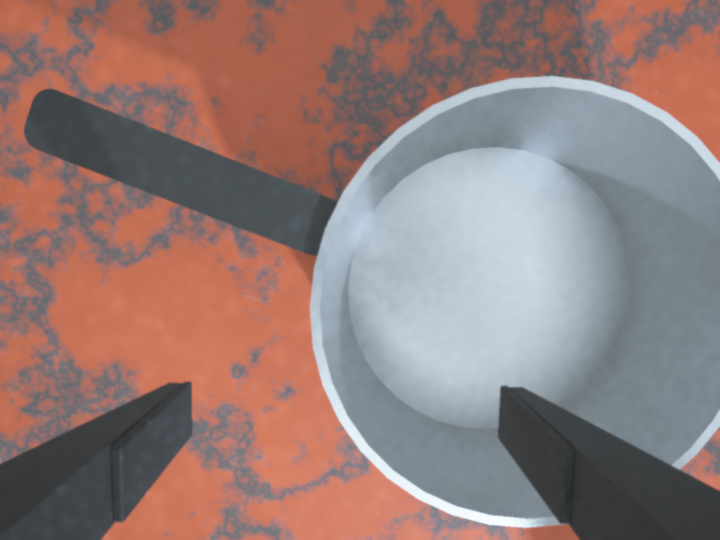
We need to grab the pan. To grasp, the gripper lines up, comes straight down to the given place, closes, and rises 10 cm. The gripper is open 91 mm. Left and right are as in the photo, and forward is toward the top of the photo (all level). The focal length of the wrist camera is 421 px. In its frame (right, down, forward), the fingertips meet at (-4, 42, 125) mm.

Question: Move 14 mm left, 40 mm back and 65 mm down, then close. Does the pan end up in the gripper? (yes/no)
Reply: no

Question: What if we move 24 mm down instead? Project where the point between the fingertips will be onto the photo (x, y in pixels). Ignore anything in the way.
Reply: (347, 382)

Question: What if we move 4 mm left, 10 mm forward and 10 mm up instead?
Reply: (331, 388)

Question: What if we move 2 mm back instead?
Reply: (346, 415)

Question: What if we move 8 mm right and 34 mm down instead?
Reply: (368, 372)

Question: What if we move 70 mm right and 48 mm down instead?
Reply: (517, 360)

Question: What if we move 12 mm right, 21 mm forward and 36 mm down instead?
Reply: (378, 317)

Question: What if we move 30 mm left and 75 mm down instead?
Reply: (284, 344)
